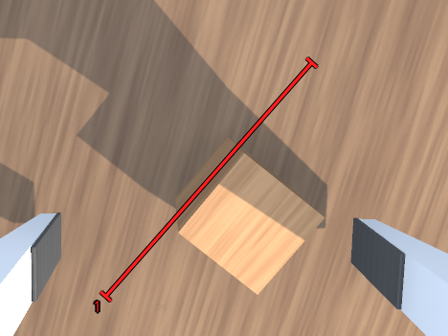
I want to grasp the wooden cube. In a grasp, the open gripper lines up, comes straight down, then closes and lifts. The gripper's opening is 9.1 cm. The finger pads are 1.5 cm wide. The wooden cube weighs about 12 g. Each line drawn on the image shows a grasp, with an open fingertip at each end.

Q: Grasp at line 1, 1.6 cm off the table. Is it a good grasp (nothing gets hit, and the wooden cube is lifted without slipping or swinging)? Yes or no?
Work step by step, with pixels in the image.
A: Open fingertips: [105, 296] and [311, 62]
Way in: clear.
The fingers overlap it by 1.1 cm from their tips.
Width at the pads: 2.7 cm
Once gripped, the pads press on it head-on.
Weight: about 12 g
Center of mass: [240, 207], 1.2 cm horizontally from the middle of where it's gripped
The pads can hold that.
Answer: Yes
